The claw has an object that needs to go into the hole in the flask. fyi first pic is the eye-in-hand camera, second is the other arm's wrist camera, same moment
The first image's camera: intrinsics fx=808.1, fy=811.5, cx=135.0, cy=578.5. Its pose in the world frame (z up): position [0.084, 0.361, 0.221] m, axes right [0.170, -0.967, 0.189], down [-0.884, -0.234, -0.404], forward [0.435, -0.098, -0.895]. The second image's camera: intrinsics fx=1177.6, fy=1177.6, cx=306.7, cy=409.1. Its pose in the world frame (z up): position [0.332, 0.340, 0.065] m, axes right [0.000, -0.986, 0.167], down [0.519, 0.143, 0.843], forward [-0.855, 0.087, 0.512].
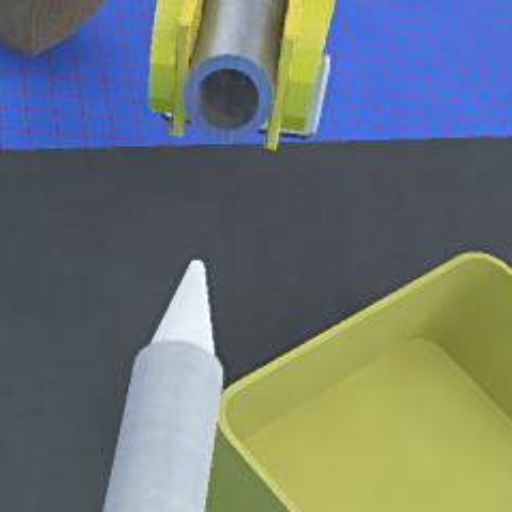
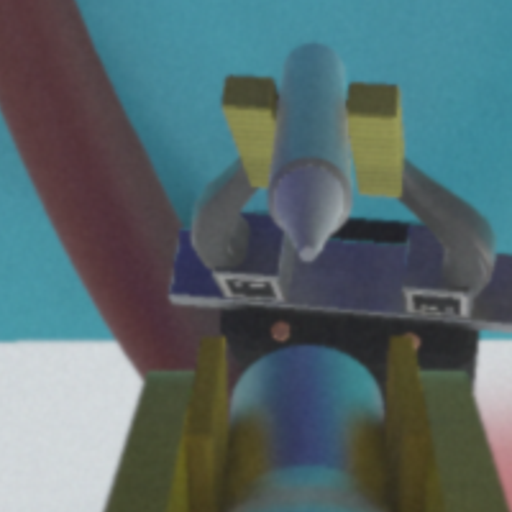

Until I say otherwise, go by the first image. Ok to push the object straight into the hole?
Yes. It's lined up and straight, so slide it straight in.
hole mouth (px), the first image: [227, 100]
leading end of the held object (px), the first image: [197, 265]
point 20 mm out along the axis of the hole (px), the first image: [213, 174]
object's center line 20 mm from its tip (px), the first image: [180, 361]
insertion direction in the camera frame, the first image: [0.17, -0.88, 0.43]
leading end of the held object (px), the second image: [308, 254]
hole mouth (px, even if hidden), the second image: [306, 412]
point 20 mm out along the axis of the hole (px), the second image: [307, 326]
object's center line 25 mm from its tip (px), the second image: [309, 191]
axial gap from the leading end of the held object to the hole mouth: 41 mm
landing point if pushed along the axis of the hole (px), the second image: [308, 412]
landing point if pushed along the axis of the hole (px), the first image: [228, 100]
